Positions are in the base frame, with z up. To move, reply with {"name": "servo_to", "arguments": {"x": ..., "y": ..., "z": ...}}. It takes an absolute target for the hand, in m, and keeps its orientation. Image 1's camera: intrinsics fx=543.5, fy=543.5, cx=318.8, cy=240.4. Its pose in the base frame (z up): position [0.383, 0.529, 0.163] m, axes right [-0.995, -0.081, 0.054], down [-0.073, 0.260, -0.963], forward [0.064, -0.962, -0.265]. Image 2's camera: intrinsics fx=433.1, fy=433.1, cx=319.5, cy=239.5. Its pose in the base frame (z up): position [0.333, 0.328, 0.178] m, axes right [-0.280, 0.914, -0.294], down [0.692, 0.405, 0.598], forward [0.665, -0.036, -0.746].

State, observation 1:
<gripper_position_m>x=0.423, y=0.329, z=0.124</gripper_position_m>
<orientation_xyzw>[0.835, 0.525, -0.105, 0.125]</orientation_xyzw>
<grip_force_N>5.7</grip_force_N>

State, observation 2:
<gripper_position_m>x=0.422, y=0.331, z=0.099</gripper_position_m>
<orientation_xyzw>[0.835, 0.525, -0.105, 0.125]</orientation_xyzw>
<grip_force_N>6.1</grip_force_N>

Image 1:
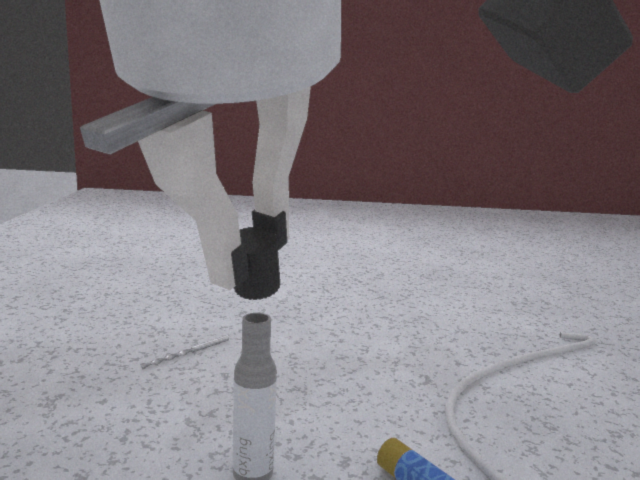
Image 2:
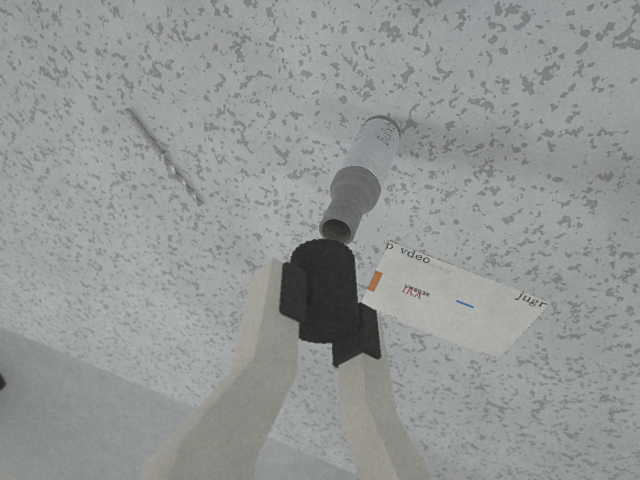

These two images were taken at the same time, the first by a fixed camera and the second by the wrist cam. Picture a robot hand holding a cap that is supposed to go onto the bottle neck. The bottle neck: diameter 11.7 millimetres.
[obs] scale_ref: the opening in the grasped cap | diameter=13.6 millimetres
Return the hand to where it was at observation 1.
{"name": "servo_to", "arguments": {"x": 0.423, "y": 0.329, "z": 0.124}}
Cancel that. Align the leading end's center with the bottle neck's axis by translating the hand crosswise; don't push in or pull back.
{"name": "servo_to", "arguments": {"x": 0.422, "y": 0.331, "z": 0.099}}
